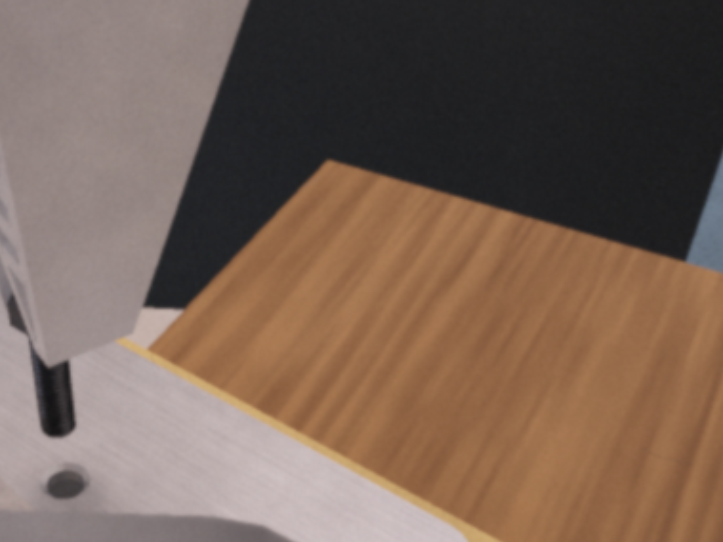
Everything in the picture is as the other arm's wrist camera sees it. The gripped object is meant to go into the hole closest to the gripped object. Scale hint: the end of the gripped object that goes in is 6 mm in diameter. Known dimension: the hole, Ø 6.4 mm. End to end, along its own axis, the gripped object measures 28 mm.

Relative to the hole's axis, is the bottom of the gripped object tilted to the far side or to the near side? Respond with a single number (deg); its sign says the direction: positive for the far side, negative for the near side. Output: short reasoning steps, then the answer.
If it were straight, the gripped object would be seen about 46° from end-on
It's seen about 46° from end-on
Its top leans 46 - 46 = 0°
Answer: 0

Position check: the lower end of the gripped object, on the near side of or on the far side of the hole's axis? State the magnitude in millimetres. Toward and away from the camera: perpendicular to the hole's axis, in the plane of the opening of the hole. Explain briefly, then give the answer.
Bottom at x=58, y=426, hole at x=65, y=480
Gap along the axis ≈ 6.8 mm
Pushed straight in, it lands at x=62, y=455
Its miss has a component of 25.5 px to the far side
Scale that way ≈ 4.32 px/mm
Offset = 25.5 / 4.32 = 5.9 mm
Answer: far side, 5.9 mm
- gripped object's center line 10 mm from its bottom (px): x=53, y=381
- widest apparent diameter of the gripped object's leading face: 35 px
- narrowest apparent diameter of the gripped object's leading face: 24 px
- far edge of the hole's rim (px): x=63, y=466
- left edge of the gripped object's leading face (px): x=40, y=428
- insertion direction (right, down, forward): [0.00, 0.75, 0.66]
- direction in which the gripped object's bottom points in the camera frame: [-0.01, 0.74, 0.67]
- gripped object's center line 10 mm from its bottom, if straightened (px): x=52, y=381
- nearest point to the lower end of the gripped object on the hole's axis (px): x=61, y=451
